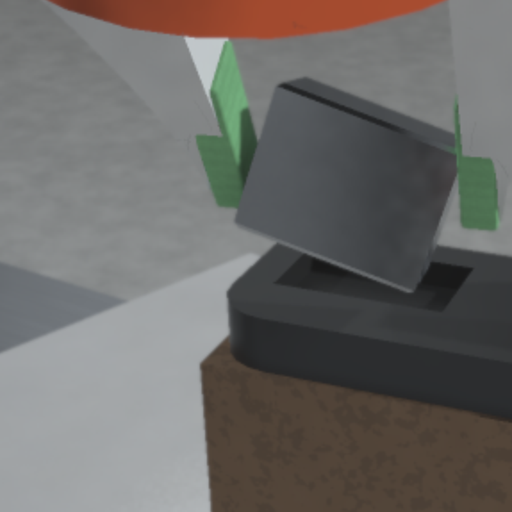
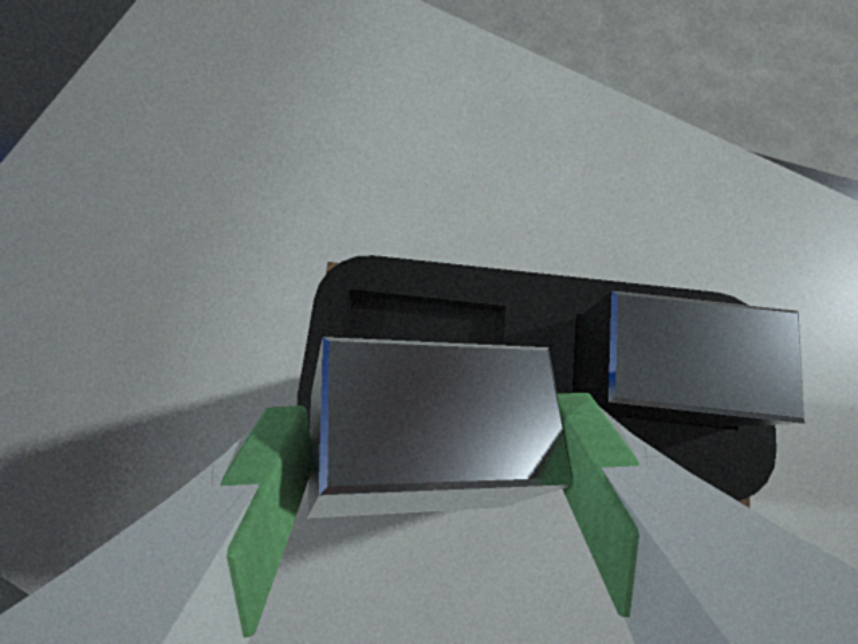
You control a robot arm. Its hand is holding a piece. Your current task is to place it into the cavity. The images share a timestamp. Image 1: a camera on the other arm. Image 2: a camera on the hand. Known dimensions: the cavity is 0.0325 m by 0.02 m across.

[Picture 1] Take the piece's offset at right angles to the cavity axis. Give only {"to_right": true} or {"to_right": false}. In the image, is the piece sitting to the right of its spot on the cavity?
{"to_right": false}
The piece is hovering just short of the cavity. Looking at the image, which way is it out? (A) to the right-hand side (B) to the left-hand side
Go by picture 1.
B
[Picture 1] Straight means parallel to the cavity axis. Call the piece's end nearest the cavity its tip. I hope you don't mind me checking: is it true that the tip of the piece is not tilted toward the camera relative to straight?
No
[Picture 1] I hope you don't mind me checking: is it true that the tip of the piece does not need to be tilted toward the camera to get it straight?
Yes
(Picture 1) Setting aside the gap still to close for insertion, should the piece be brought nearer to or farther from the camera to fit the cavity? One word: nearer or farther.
farther
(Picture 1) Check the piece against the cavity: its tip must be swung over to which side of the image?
Right
